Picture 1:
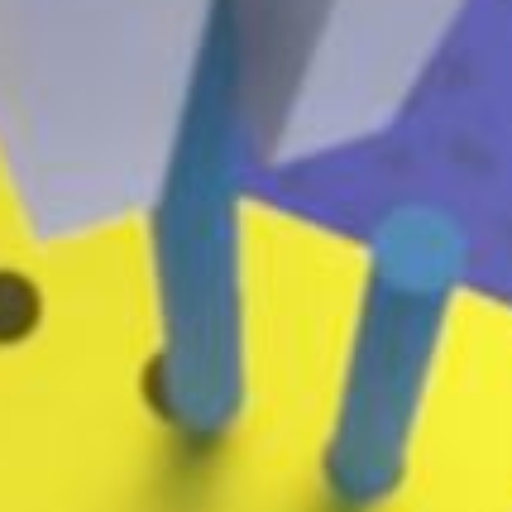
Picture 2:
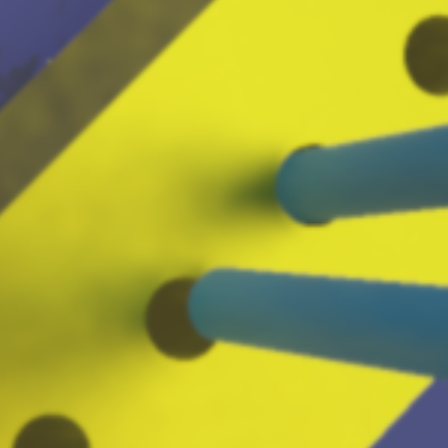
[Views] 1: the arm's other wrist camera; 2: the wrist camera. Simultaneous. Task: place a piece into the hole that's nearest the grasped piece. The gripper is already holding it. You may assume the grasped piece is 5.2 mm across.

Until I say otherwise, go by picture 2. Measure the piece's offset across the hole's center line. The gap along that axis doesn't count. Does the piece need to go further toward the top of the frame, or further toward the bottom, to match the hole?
Further toward the bottom

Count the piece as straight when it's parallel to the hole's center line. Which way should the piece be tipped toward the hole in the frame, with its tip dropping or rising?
dropping

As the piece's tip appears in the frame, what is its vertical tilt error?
Tip tilted up

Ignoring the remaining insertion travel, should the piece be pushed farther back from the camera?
No.

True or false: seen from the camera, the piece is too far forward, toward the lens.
False
